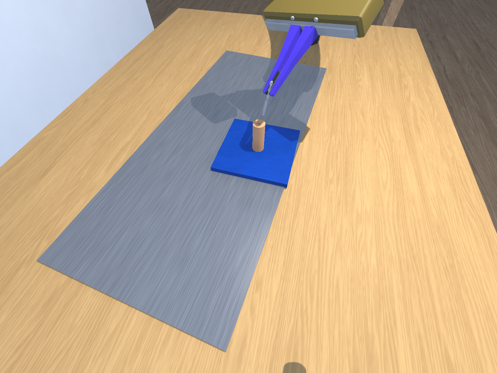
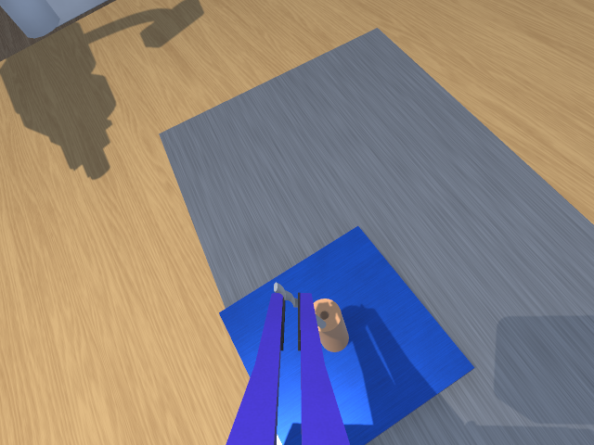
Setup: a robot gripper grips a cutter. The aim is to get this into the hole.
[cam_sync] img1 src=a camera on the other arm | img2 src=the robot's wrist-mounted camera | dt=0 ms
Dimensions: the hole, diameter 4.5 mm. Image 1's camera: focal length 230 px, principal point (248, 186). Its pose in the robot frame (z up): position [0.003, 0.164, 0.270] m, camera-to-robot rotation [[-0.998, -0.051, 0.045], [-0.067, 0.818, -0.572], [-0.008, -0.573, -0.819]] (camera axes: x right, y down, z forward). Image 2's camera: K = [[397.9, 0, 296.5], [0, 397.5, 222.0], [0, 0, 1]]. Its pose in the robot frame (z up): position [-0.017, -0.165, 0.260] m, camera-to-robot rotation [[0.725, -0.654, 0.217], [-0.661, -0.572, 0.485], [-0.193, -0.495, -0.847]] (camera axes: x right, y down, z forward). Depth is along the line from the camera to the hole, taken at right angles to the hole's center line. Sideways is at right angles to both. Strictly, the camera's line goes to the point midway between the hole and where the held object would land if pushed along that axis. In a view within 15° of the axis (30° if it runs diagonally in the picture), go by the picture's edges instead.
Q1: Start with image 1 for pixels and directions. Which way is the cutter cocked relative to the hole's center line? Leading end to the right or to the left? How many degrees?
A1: Left, 8.1°
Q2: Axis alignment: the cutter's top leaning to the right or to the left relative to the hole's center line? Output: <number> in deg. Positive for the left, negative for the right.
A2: -8.1
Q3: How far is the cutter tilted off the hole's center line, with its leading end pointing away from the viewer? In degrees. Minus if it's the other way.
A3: 8.3
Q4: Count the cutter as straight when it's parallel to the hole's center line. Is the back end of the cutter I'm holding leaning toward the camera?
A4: Yes.
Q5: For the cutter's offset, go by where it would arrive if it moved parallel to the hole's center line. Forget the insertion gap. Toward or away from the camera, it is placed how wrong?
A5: Too far away from the camera
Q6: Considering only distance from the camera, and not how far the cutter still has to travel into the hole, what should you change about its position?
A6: Move it closer to the camera
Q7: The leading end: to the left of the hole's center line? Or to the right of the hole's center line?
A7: Right
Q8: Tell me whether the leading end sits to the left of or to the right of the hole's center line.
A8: Right
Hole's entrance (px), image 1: (258, 123)
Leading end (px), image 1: (263, 114)
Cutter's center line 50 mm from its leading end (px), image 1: (270, 85)
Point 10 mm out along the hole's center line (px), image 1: (259, 117)
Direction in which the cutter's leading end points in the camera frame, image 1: [-0.12, 0.44, 0.89]
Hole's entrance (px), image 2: (324, 314)
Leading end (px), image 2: (322, 324)
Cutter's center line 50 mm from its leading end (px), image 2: (281, 291)
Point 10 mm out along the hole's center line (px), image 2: (321, 309)
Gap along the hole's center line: 10 mm
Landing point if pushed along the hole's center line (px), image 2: (325, 330)
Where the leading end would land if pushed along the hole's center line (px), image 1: (262, 120)
